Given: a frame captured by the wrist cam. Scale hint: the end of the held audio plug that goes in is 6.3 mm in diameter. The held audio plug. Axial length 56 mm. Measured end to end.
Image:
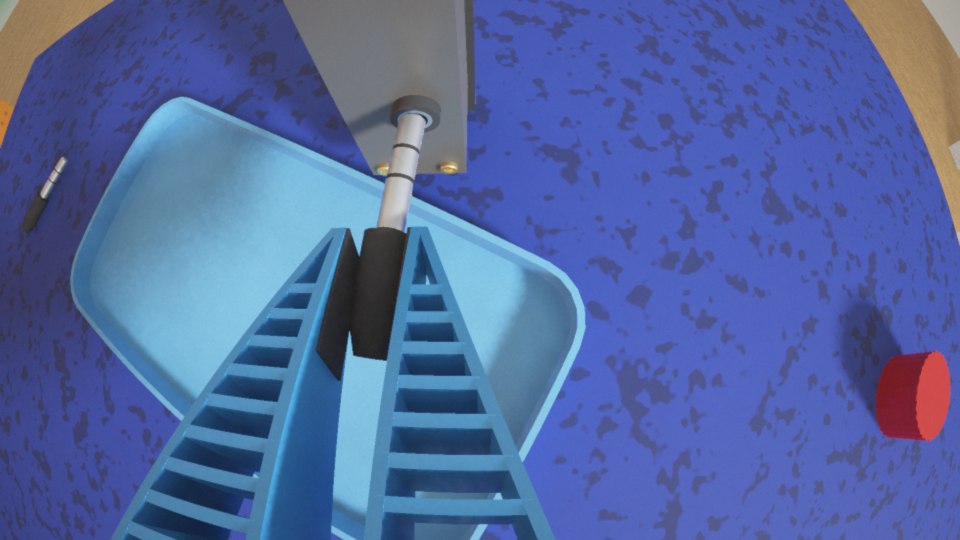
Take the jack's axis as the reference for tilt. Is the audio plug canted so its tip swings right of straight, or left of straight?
Right
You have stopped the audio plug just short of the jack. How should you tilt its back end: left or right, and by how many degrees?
Right, 7°
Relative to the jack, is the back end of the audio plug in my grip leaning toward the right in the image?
No
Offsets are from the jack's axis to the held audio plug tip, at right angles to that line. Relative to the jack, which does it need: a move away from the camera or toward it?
away
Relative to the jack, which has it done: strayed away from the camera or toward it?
toward
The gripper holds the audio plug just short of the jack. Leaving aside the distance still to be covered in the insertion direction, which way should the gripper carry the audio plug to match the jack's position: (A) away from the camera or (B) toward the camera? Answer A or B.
A
